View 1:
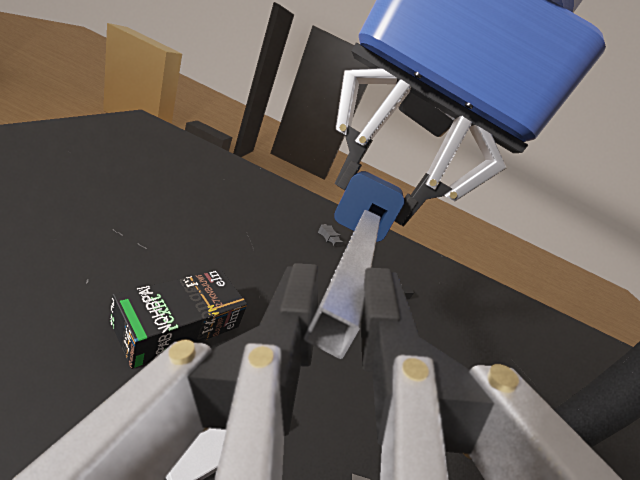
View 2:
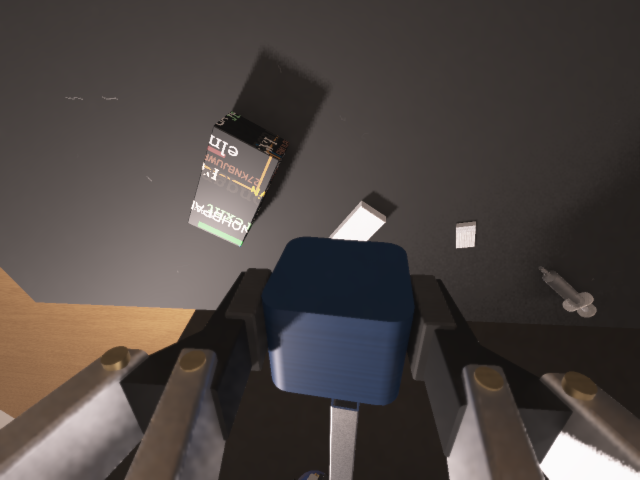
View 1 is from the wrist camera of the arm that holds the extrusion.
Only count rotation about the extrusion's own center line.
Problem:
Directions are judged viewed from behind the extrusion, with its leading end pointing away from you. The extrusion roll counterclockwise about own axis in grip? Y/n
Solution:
no
